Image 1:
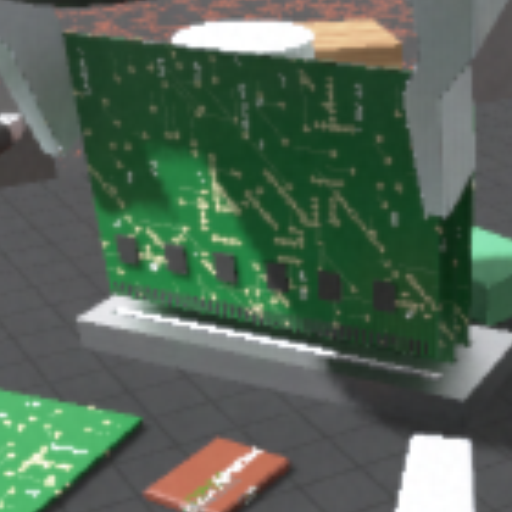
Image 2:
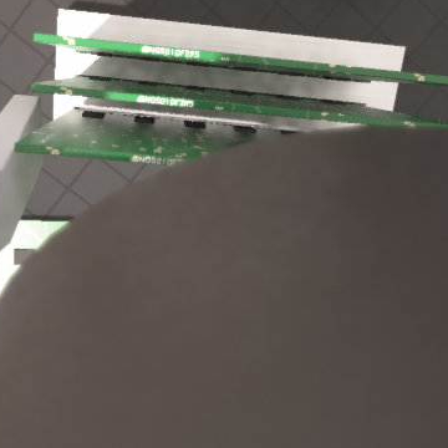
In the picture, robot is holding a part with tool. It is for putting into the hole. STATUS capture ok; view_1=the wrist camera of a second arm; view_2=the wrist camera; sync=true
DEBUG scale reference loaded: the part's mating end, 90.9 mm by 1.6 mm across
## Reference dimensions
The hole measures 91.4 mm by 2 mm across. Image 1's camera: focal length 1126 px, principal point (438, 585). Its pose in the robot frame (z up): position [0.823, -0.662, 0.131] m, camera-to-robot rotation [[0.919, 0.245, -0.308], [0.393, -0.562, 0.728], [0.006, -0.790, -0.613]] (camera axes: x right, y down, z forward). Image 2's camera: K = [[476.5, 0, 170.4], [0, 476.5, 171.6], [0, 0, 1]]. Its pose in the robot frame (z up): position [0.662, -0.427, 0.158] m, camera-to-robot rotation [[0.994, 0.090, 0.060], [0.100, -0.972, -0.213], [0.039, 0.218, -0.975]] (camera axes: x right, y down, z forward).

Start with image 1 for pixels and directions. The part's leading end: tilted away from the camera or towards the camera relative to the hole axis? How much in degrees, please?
0°
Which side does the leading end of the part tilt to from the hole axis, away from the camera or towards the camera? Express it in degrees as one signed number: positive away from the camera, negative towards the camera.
0
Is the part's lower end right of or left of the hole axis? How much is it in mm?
right, 0.1 mm
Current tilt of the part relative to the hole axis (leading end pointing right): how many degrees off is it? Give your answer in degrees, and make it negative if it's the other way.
0
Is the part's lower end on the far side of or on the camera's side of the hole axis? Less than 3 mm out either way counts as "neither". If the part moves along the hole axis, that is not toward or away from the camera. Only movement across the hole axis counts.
neither
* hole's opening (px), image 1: (269, 342)
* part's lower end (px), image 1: (267, 324)
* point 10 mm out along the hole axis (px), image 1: (265, 304)
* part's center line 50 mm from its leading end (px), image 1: (246, 109)
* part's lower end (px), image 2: (221, 126)
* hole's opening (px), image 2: (218, 124)
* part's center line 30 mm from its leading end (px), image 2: (238, 142)
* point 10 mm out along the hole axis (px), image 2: (223, 128)
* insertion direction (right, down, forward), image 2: [-0.04, -0.22, 0.98]
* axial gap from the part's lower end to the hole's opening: 4.9 mm
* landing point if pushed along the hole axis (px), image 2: (218, 124)
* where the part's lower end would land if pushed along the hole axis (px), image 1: (269, 342)
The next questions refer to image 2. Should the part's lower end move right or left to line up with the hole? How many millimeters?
left, 0.1 mm
